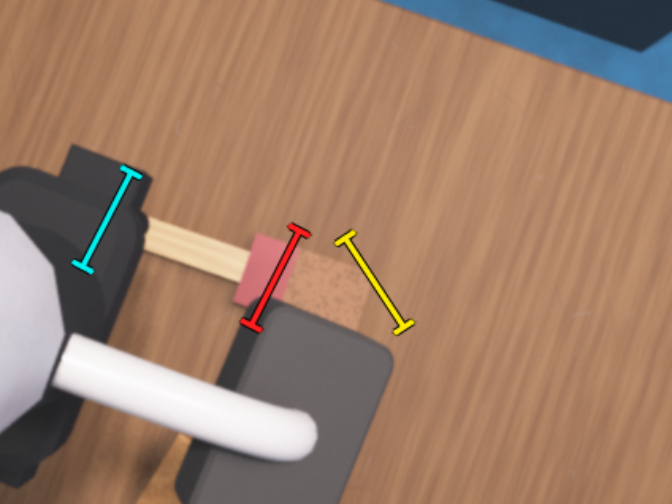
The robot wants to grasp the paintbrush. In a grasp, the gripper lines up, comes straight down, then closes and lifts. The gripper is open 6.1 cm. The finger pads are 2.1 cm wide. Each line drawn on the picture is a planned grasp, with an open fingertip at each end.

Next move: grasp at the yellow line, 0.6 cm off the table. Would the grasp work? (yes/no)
no
